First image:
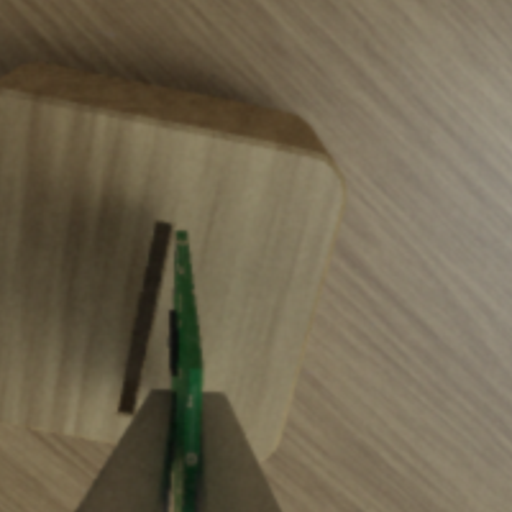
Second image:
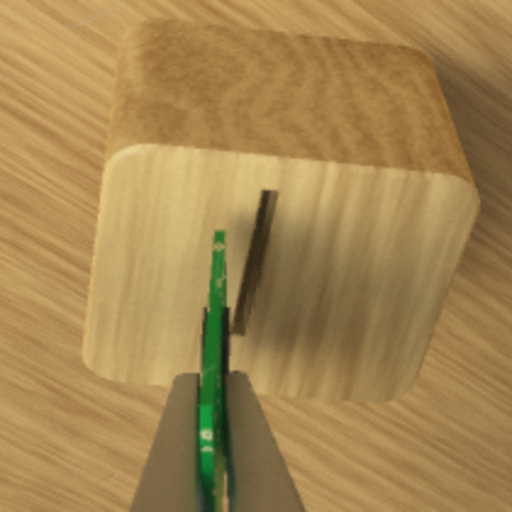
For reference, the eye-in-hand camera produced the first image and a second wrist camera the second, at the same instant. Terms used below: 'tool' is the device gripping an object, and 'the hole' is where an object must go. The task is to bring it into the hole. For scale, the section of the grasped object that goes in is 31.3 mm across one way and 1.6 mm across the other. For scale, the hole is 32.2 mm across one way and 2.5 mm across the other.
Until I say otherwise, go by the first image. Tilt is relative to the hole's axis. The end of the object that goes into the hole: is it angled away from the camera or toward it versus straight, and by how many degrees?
Toward the camera, 8.6°

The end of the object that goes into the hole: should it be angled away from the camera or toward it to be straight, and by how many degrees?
Away from the camera, 8.6°

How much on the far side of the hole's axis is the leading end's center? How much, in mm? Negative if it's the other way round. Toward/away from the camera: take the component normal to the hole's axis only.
-2.7

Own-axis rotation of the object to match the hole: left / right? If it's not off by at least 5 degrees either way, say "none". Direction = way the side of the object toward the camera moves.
right

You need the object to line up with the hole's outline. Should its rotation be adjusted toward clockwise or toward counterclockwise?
It should be adjusted toward clockwise.

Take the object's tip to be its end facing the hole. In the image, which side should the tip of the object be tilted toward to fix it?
Right

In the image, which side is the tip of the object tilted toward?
Left
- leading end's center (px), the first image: (177, 327)
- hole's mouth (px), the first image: (143, 322)
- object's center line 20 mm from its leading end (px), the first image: (184, 414)
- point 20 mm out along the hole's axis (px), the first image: (135, 382)
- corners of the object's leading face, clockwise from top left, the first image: (175, 229), (187, 229), (179, 415), (169, 415)
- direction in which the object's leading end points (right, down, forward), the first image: [-0.02, -0.49, 0.87]
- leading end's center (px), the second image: (221, 315)
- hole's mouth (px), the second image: (253, 268)
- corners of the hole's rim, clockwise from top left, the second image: (263, 191), (279, 192), (245, 338), (230, 336)
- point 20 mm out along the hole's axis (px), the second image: (261, 380)
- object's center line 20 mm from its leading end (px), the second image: (214, 422)
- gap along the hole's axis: 6.9 mm
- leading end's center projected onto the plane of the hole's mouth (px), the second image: (220, 279)
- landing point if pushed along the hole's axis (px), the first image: (178, 309)
